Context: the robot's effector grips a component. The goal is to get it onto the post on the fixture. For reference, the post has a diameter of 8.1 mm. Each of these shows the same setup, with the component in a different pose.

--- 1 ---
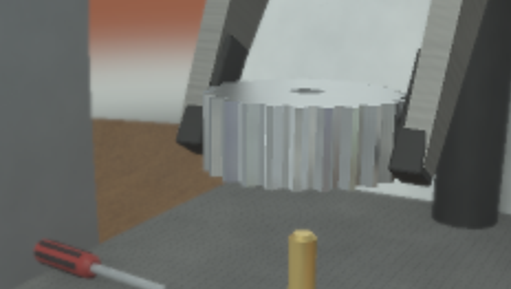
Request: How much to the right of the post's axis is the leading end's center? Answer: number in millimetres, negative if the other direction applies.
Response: 0.0
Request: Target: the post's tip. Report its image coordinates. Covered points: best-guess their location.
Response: (303, 232)

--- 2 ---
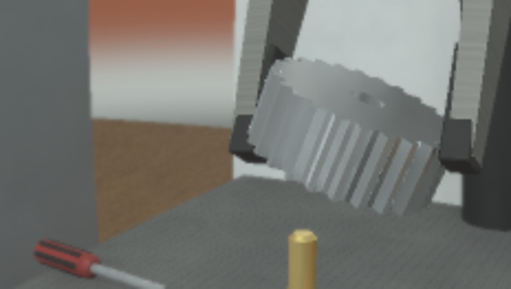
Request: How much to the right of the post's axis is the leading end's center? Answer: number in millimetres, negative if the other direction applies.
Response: 10.0
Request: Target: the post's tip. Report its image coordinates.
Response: (303, 232)

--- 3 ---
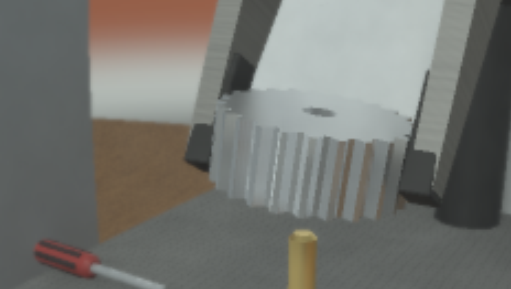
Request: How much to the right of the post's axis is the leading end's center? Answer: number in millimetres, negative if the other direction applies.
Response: 1.3
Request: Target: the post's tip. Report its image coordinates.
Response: (303, 232)

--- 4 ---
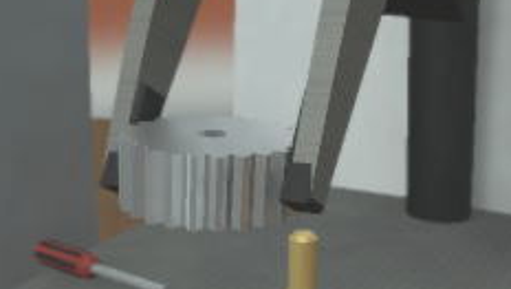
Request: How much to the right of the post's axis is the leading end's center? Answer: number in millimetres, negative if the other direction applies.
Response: -27.0
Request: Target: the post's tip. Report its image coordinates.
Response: (303, 232)

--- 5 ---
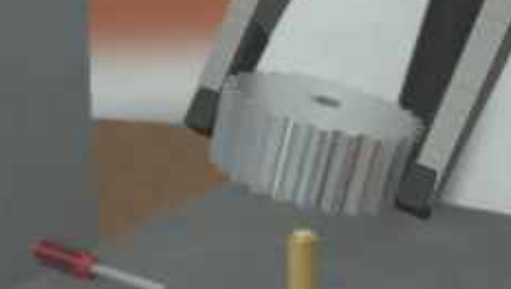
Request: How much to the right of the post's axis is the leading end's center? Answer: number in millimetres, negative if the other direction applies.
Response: 0.9
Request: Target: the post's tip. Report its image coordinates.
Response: (303, 232)
